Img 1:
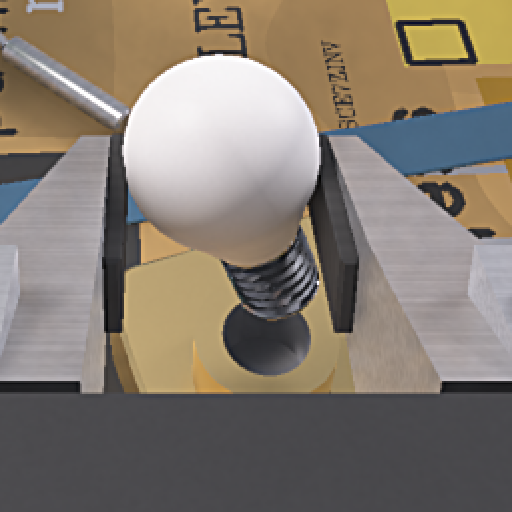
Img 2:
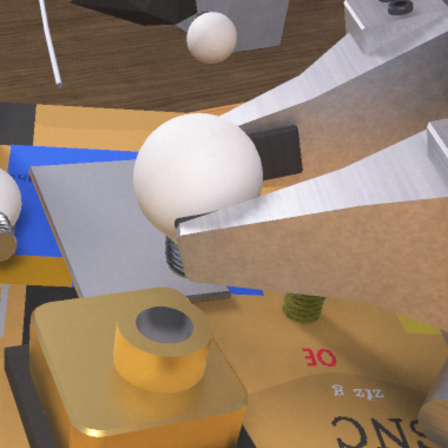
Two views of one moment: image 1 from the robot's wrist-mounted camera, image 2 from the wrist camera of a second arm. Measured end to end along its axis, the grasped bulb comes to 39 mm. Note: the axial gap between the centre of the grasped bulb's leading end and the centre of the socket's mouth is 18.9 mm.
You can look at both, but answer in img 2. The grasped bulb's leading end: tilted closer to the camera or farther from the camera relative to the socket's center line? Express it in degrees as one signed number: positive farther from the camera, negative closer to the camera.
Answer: 21
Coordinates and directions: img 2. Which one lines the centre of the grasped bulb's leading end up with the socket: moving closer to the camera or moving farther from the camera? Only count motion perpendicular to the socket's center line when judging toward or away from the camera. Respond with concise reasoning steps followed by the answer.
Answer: Img 2: leading end at [192, 258], socket at [164, 324]
Img 1: leading end at [279, 286], socket at [266, 334]
Let g be the gap along the axis, d the offset away from img 2's camera, and s the offset to the right in img 2
s ≈ 3.6 mm
In img 2 it looks 15.2 mm out along the axis: 0.78 g + 0.63 d - 0.01 s = 15.2
In img 1 it looks 1.0 mm across the axis (right is positive): 1.0 d + 0.03 s = 1.0
Solving: g = 18.8 mm, d = 0.9 mm
Final answer: closer
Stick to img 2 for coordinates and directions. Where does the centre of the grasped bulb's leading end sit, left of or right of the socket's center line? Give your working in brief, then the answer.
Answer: Leading end at [192, 258], socket at [164, 324]
Gap along the axis ≈ 18.9 mm
Pushed straight in, it lands at [180, 324]
Its miss has a component of 15.6 px right
Scale that way ≈ 4.34 px/mm
Offset = 15.6 / 4.34 = 3.6 mm
Final answer: right
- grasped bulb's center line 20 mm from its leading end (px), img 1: [236, 189]
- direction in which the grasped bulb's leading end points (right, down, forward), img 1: [0.34, 0.76, 0.55]
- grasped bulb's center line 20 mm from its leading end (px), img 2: [195, 200]
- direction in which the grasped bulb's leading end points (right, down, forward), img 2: [0.06, 0.56, 0.83]
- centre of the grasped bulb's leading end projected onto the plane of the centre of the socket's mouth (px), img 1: [270, 356]
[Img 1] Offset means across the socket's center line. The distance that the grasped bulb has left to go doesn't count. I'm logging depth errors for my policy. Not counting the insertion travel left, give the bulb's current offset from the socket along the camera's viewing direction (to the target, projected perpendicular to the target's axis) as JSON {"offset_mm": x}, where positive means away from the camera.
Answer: {"offset_mm": -3.6}
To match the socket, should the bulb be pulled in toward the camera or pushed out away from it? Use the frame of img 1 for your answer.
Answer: Pushed out
